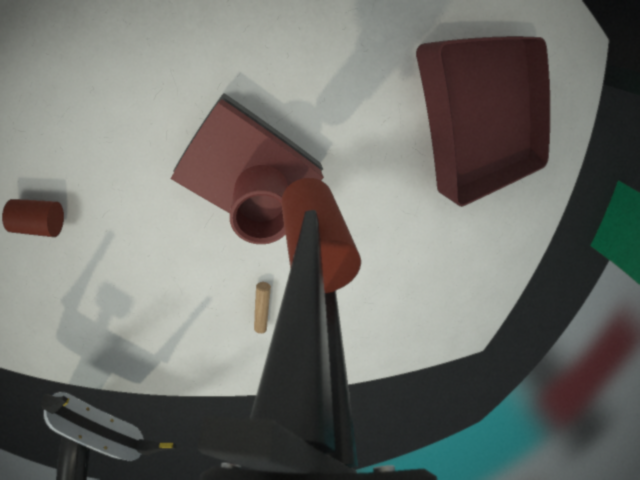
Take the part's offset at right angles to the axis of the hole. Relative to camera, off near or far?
Near

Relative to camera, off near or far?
Near

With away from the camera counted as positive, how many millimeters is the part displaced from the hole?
-10.4 mm

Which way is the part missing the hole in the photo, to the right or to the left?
It's missing it to the right.

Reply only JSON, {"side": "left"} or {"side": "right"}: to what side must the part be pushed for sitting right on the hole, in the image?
{"side": "left"}

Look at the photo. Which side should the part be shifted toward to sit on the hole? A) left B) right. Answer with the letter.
A
